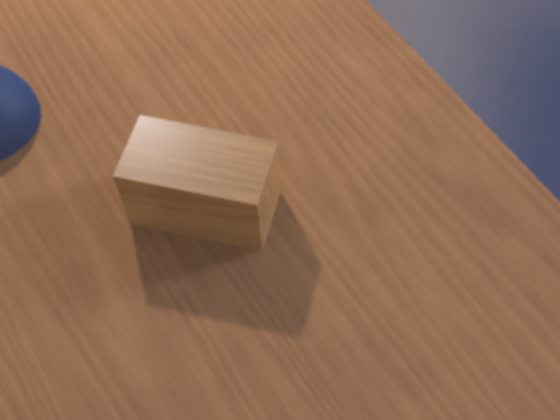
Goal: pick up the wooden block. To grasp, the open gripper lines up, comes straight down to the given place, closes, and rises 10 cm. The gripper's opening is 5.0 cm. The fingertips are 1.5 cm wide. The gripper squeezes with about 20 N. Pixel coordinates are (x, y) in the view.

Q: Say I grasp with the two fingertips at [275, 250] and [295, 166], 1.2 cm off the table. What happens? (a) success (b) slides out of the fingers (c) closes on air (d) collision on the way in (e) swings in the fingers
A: a
